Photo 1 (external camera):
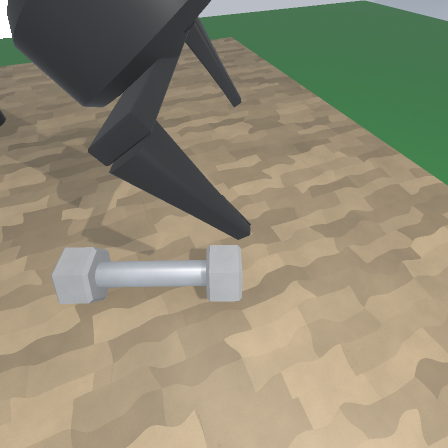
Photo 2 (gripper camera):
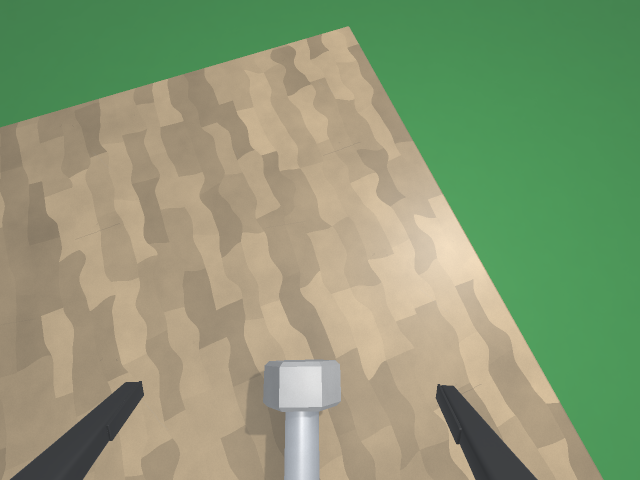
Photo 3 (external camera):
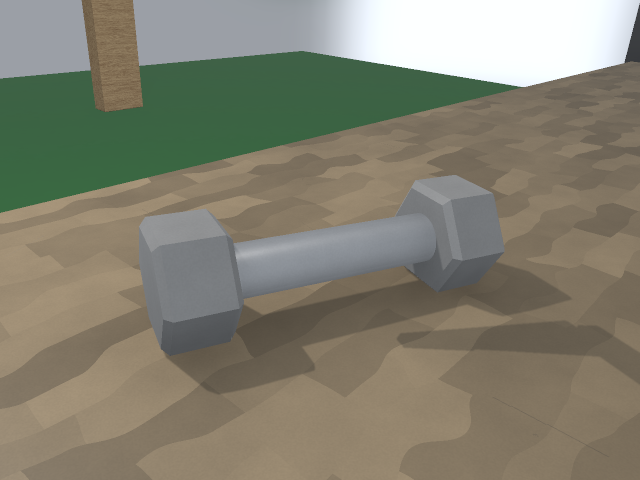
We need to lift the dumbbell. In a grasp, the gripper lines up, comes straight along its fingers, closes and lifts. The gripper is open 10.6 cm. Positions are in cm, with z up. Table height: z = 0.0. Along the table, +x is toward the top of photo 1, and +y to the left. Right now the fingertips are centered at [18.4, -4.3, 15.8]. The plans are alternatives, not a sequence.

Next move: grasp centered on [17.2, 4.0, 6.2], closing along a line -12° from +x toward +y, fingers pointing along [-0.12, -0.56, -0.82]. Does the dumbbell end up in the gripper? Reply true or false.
false

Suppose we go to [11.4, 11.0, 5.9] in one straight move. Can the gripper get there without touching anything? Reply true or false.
true

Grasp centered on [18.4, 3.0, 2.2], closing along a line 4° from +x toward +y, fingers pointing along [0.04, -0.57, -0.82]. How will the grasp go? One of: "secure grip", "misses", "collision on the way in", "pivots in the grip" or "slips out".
secure grip

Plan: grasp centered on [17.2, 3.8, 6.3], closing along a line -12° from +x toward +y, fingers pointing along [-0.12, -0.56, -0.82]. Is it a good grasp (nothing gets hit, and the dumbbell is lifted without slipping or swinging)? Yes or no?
No

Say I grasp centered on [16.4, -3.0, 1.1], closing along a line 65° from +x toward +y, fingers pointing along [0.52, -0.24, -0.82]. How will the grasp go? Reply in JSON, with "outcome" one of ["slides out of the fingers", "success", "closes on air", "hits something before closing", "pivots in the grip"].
{"outcome": "hits something before closing"}

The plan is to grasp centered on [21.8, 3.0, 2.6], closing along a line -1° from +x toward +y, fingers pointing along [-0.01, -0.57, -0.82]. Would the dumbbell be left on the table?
No
